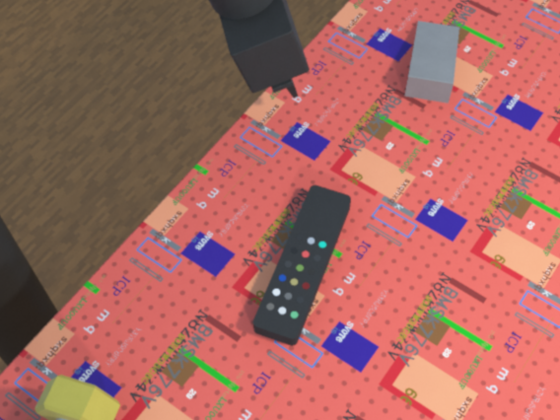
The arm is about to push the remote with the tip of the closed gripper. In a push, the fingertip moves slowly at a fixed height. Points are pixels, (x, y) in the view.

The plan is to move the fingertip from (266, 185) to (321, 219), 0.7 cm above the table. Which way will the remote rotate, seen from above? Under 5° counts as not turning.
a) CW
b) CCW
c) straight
a
